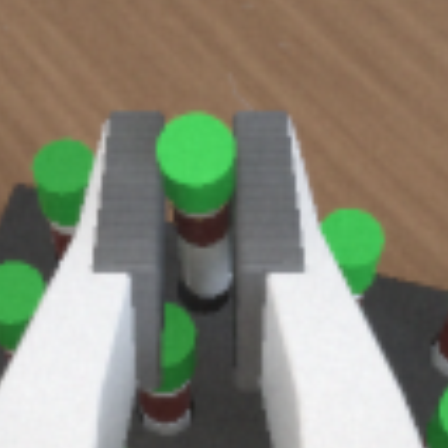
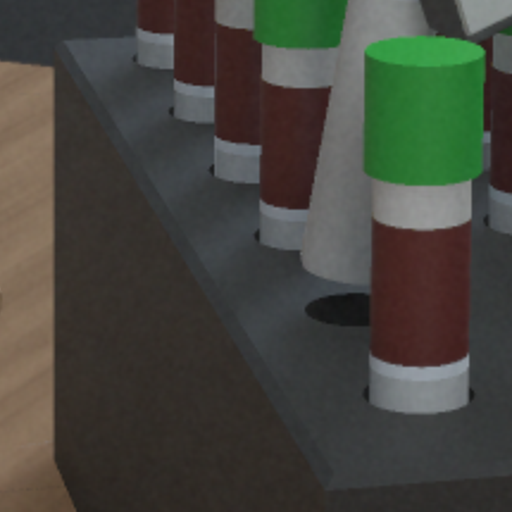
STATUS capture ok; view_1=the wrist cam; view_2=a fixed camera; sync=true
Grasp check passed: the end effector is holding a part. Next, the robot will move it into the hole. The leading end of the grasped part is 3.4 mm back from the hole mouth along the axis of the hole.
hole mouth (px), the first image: (203, 290)
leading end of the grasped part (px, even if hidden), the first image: (207, 275)
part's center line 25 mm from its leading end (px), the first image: (202, 224)
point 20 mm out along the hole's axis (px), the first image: (204, 231)
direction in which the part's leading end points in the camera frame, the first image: [0.04, 0.44, 0.90]
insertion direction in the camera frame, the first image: [0.00, 0.59, 0.81]
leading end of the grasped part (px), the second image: (343, 272)
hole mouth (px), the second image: (357, 309)
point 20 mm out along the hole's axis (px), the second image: (360, 89)
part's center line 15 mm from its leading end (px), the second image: (375, 107)
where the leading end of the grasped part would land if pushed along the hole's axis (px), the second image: (343, 309)
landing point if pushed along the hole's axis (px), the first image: (207, 284)
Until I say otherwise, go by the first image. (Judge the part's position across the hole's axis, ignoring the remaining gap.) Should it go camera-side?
Yes.
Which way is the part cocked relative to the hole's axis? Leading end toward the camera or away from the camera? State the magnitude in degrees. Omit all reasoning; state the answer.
10° away
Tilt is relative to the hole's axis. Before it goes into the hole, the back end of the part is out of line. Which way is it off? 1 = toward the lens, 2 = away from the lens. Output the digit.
1
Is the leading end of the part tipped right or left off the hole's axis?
right
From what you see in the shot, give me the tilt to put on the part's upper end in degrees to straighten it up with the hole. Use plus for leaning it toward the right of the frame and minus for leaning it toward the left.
2°
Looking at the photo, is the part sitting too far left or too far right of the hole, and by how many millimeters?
Too far right, 1 mm
